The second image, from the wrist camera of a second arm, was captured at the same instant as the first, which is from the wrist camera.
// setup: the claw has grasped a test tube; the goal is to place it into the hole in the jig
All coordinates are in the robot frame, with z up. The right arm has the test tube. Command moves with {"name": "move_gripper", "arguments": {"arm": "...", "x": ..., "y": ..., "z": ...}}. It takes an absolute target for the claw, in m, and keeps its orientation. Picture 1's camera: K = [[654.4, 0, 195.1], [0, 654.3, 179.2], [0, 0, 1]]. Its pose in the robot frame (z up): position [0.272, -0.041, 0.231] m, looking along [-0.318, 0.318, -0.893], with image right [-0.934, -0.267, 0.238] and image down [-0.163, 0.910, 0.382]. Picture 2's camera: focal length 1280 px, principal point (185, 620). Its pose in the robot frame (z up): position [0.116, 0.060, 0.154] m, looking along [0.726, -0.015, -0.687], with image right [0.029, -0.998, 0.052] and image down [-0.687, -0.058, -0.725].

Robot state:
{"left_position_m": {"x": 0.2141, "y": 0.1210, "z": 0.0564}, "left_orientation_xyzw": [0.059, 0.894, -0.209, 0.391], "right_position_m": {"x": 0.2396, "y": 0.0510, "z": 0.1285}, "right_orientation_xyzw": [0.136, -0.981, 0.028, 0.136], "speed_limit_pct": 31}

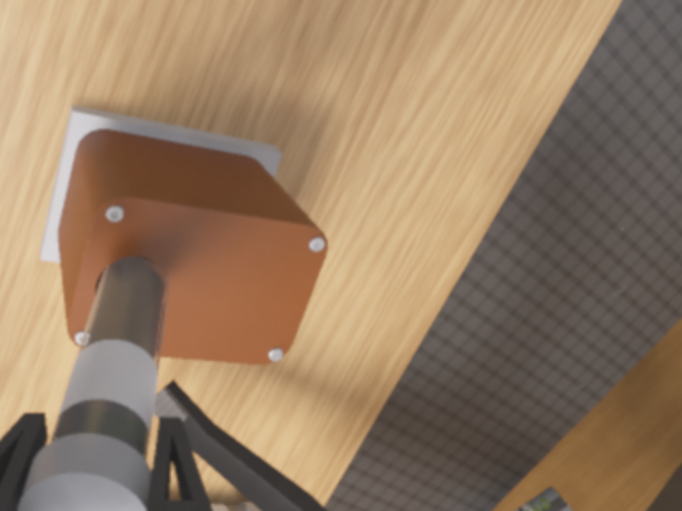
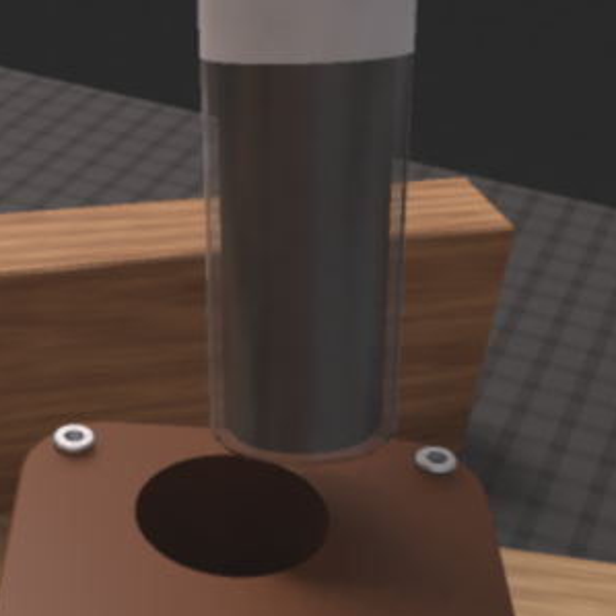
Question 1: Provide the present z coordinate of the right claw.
0.1285 m
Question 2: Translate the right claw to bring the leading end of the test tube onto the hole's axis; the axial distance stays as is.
{"name": "move_gripper", "arguments": {"arm": "right", "x": 0.2378, "y": 0.0576, "z": 0.1285}}
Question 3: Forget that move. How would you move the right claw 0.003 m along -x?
{"name": "move_gripper", "arguments": {"arm": "right", "x": 0.2366, "y": 0.0510, "z": 0.1285}}
